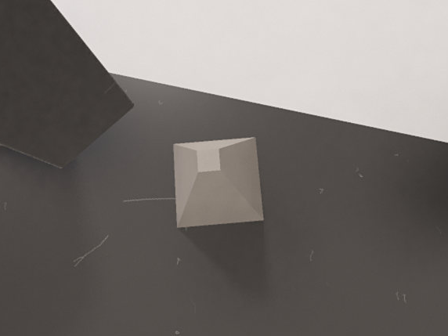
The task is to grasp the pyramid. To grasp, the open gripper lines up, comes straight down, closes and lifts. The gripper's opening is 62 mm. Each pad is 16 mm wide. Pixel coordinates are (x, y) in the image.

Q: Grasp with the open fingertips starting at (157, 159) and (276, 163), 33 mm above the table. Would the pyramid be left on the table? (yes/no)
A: no
